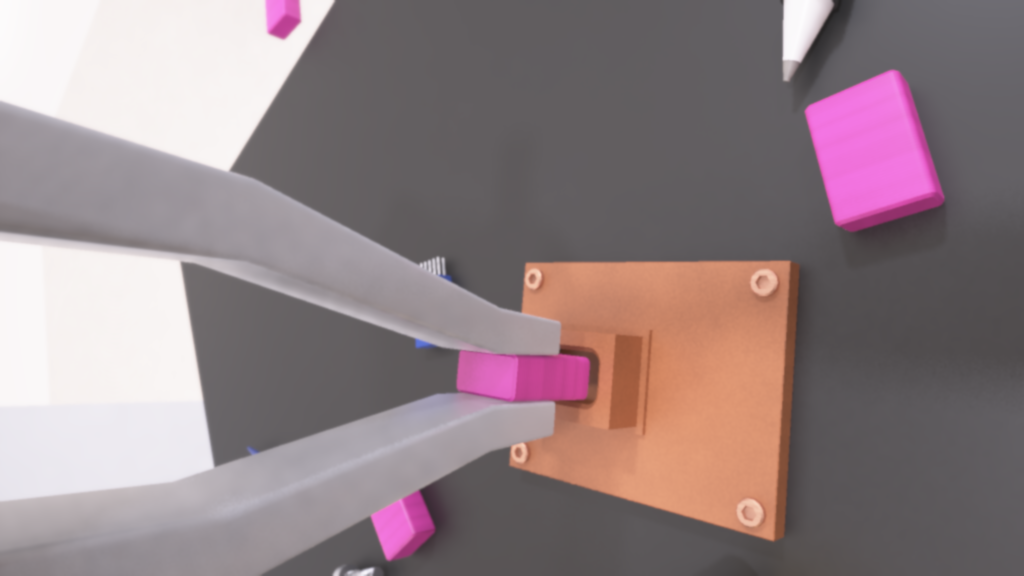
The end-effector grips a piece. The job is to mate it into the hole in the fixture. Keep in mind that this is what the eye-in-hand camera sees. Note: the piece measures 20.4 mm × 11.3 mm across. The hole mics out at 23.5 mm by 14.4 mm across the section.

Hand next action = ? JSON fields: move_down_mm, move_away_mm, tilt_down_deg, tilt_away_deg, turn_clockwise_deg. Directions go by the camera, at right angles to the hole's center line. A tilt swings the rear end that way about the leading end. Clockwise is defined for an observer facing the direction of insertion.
{"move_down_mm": -0.1, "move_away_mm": 0.7, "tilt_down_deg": 1, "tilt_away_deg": 0, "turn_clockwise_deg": 0}
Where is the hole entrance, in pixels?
[561, 374]
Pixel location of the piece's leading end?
[560, 374]
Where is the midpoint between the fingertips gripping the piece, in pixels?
[525, 374]
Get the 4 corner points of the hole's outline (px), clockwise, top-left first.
[532, 345], [597, 352], [593, 406], [528, 394]
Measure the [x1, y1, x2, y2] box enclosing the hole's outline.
[528, 345, 597, 406]
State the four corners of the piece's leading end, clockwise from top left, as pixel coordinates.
[536, 354], [589, 360], [586, 397], [533, 388]
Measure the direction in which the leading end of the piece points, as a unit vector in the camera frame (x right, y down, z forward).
[0.68, 0.11, 0.73]
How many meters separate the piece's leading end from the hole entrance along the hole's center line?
0.0013 m
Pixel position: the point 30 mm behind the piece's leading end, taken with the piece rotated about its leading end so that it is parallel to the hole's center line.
[484, 375]
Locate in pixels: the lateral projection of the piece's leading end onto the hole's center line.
[558, 374]
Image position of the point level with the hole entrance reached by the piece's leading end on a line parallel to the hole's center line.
[563, 374]
